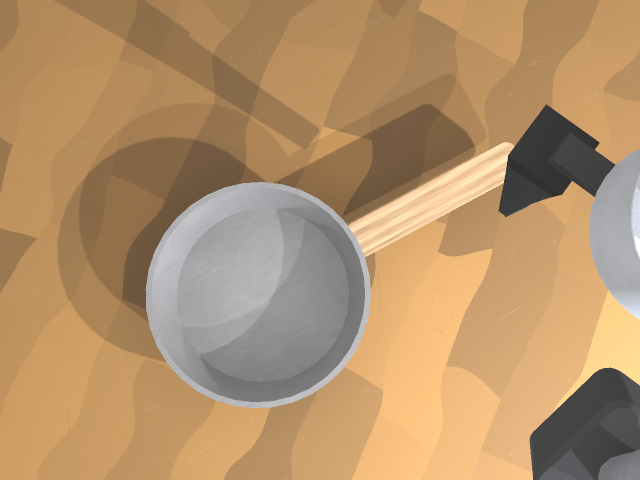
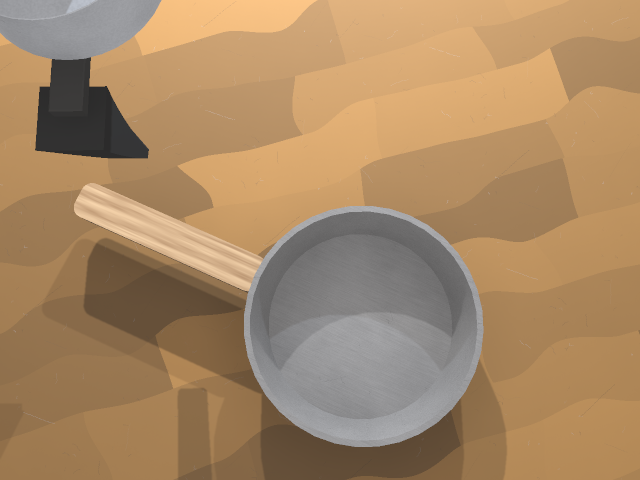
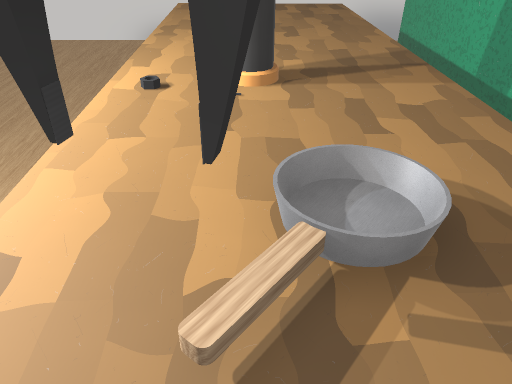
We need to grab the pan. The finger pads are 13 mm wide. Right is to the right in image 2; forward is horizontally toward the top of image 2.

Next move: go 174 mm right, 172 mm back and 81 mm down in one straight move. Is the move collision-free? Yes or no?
No
